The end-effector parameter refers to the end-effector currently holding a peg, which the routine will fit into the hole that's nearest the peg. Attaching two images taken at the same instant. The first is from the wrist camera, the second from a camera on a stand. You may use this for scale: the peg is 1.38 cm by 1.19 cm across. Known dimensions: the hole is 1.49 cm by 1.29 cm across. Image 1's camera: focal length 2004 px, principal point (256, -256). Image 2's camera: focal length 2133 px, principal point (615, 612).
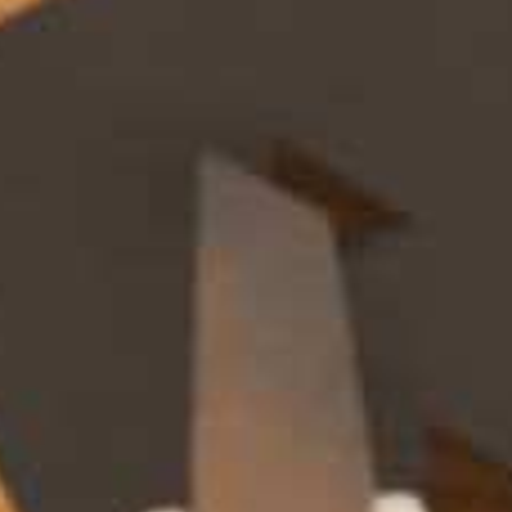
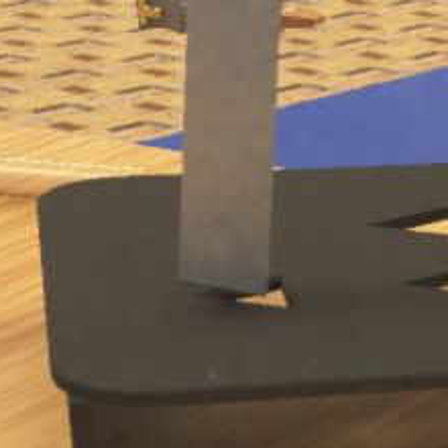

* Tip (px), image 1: (244, 218)
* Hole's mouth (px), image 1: (316, 220)
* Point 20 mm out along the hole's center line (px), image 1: (306, 285)
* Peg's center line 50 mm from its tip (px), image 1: (255, 463)
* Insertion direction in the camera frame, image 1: [0.07, -0.04, 1.00]
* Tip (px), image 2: (233, 284)
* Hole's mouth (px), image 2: (257, 291)
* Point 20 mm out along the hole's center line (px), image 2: (251, 159)
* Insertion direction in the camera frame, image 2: [-0.03, 0.90, 0.44]
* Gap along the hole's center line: 0.0030 m
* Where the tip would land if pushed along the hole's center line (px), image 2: (234, 304)
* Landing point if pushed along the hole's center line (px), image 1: (247, 209)

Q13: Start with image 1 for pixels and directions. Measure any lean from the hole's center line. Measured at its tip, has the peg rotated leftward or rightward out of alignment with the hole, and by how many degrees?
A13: Leftward, 6°

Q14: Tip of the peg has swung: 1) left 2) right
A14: 1

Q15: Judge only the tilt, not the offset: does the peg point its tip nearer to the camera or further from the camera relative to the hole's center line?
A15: Nearer

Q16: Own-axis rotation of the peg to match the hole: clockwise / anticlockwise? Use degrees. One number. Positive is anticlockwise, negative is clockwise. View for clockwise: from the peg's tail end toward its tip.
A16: -1

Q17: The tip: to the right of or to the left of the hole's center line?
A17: Left

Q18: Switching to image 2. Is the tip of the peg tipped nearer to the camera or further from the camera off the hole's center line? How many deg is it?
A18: Nearer, 3°
